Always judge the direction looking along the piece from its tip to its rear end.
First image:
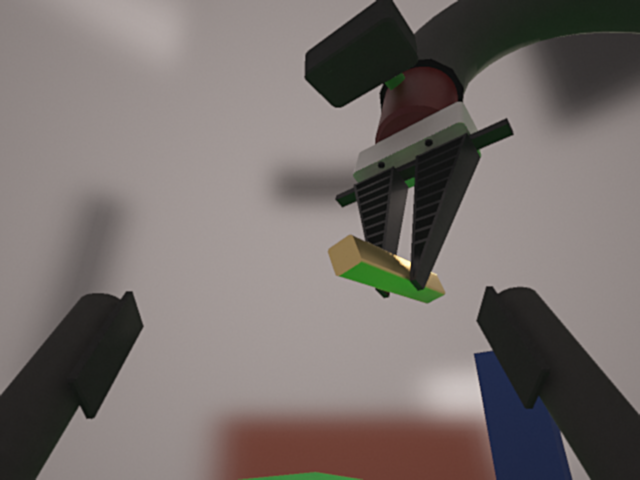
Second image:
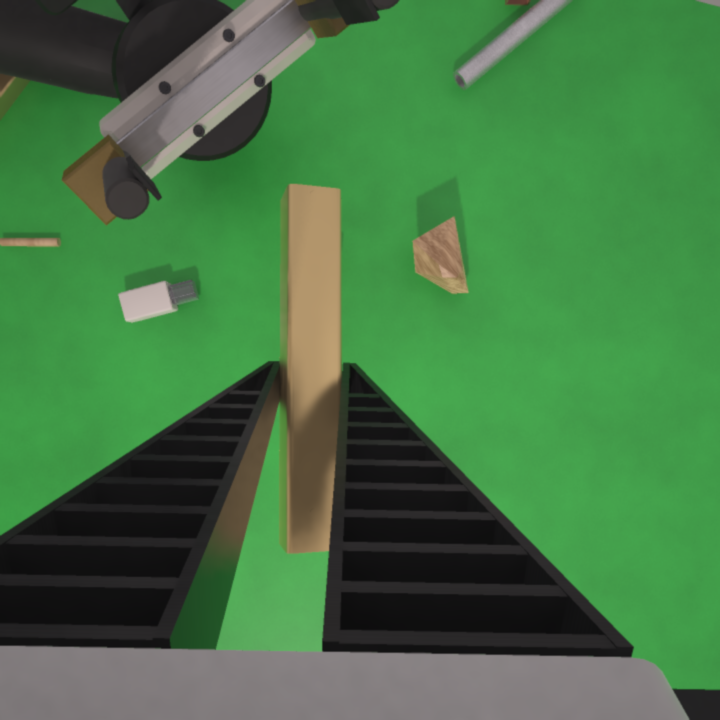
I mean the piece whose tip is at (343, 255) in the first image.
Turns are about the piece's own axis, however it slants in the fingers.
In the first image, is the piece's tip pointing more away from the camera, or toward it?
toward
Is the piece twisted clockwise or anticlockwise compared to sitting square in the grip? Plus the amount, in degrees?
anticlockwise, 15.8°
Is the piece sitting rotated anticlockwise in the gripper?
yes
